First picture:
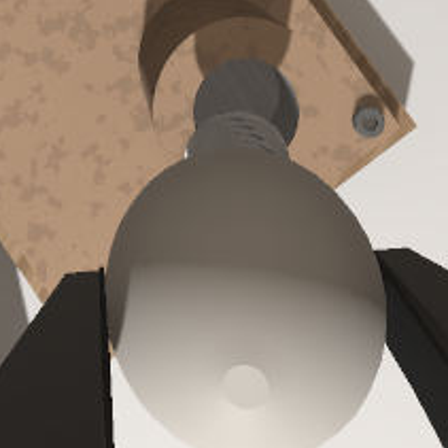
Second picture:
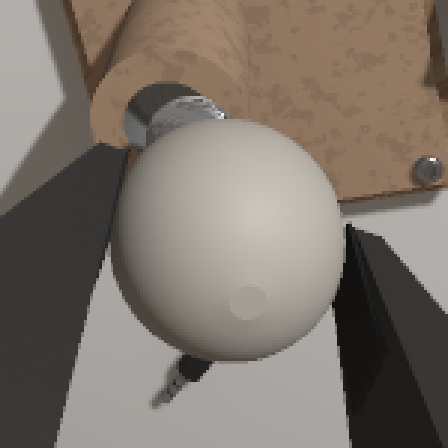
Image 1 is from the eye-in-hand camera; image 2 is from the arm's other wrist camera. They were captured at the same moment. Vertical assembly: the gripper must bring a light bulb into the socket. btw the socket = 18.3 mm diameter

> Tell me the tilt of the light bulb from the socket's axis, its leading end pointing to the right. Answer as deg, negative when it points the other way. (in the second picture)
-10

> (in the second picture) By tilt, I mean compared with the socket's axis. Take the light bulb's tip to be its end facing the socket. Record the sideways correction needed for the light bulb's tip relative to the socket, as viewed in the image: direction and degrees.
Right, 10°

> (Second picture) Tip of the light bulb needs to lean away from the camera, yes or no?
No

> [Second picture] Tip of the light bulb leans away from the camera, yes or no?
Yes

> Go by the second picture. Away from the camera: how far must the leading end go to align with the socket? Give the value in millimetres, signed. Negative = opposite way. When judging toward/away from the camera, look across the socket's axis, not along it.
+3.8

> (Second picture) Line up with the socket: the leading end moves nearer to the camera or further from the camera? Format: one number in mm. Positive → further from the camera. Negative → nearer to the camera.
+3.8
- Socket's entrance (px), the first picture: (246, 112)
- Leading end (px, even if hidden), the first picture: (237, 160)
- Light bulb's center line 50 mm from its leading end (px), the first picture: (244, 364)
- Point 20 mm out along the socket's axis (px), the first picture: (268, 143)
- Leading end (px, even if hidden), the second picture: (190, 136)
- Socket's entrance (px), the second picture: (168, 123)
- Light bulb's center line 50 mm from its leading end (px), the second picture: (242, 286)
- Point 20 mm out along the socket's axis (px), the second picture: (159, 174)
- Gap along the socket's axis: 11.4 mm
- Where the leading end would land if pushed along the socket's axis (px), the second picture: (193, 110)
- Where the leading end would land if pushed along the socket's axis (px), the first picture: (227, 141)

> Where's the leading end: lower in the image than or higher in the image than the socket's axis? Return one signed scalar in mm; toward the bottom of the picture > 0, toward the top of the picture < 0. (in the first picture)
+4.8

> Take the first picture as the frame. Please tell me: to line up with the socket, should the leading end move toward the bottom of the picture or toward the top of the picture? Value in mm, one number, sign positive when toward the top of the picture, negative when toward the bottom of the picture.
+4.8

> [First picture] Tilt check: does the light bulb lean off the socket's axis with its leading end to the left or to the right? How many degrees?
Right, 8 deg

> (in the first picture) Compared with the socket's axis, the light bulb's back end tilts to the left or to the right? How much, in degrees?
Left, 8 deg
